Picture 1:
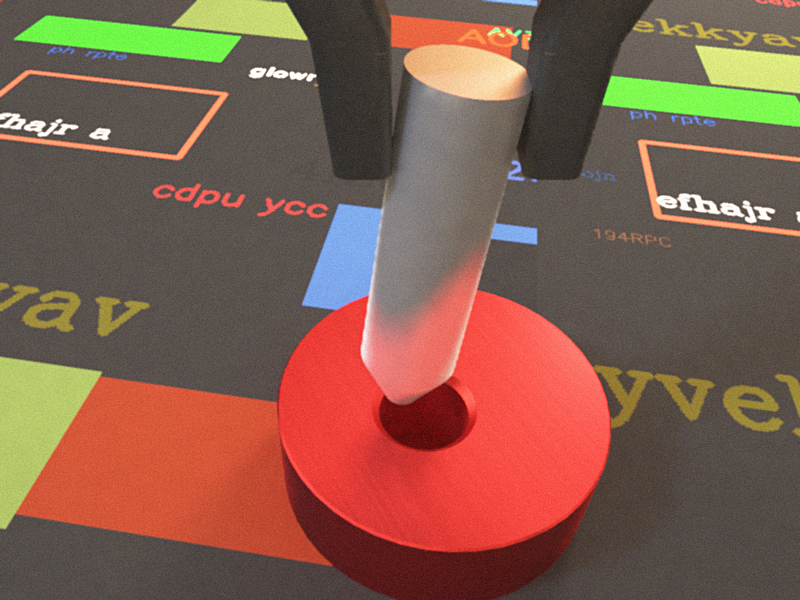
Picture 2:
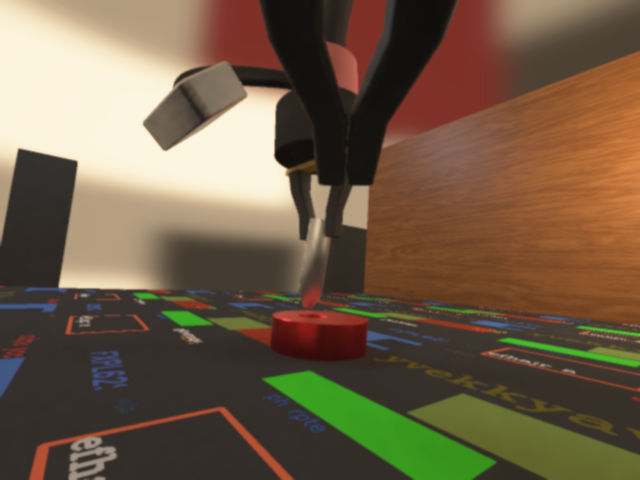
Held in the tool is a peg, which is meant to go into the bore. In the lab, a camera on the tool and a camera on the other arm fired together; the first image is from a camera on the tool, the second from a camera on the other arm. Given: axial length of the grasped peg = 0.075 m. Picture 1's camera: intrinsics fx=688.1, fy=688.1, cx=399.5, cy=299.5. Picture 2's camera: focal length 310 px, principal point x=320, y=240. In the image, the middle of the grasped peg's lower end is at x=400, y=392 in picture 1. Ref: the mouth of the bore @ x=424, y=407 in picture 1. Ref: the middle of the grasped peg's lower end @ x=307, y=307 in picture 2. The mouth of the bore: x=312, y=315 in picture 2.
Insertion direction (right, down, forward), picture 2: [-0.06, 0.99, -0.11]
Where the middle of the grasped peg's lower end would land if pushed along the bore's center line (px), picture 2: x=307, y=315
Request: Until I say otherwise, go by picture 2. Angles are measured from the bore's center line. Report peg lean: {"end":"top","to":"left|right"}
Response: {"end":"top","to":"right"}
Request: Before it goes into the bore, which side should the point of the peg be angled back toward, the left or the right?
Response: It should be angled back toward the right.
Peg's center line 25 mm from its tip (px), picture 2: x=312, y=278
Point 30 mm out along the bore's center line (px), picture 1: x=434, y=315
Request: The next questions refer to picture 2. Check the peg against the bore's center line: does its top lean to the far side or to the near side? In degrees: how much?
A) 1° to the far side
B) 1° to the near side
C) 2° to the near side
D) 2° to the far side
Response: C
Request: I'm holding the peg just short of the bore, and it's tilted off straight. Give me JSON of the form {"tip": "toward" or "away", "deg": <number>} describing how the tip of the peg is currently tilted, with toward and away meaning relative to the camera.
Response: {"tip": "away", "deg": 2}
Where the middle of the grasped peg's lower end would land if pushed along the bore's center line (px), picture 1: x=399, y=409
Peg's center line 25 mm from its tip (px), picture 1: x=418, y=310
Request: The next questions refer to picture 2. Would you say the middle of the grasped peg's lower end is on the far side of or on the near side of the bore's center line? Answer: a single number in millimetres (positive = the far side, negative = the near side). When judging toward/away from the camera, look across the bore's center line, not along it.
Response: 3.6
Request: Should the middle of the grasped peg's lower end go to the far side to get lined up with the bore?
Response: No
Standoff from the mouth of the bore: 6.3 mm
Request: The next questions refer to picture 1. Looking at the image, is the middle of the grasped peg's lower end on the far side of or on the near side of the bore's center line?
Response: Near side
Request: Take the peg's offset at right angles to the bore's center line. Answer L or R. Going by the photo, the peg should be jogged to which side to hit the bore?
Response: R
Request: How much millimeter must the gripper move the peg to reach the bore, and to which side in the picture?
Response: 5.7 mm to the right
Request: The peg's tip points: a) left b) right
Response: a
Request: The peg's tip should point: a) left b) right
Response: b
